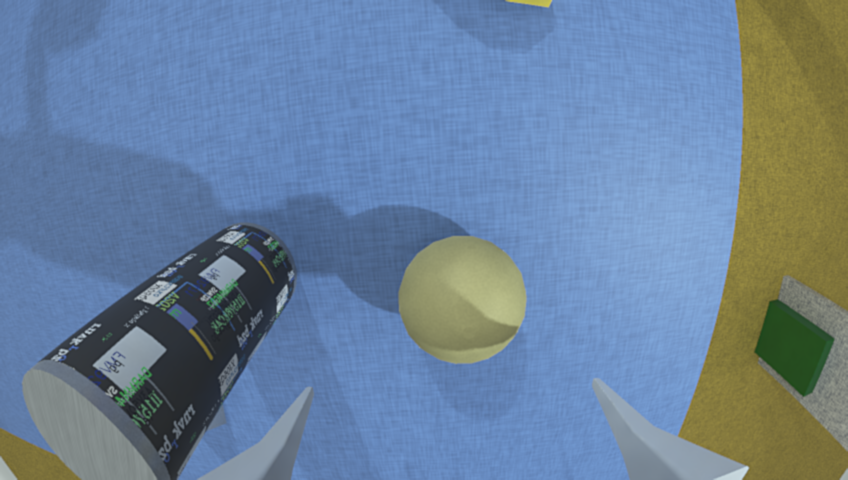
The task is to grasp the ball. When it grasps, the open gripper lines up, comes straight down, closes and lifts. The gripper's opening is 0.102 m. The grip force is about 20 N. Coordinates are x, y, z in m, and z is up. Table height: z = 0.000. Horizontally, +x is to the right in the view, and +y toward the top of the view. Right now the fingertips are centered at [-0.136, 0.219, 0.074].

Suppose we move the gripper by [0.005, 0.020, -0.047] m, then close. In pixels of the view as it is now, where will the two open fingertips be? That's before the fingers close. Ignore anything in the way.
[345, 287] and [573, 282]

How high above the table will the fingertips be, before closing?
0.027 m

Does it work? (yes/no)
yes
